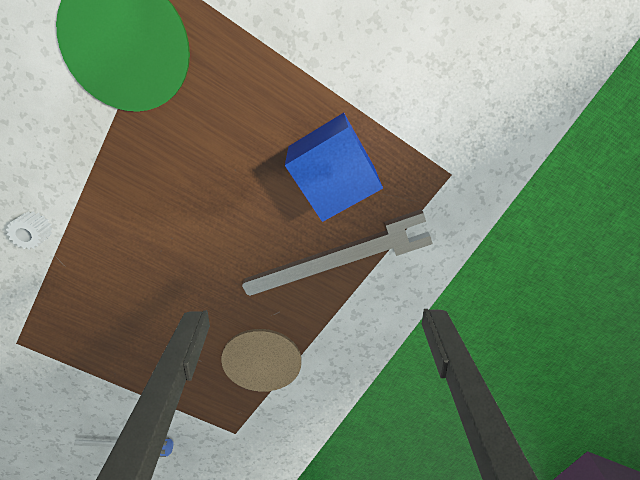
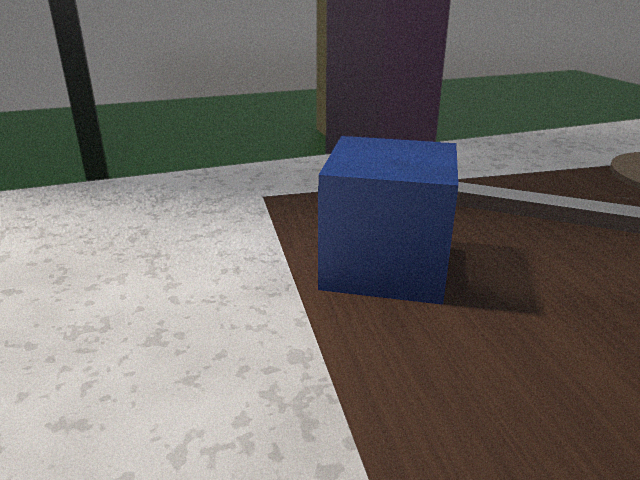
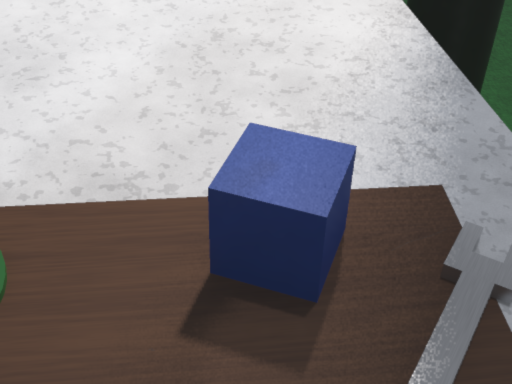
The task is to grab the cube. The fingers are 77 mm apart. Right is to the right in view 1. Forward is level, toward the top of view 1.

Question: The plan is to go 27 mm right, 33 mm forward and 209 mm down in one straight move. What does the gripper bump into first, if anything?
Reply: Nothing
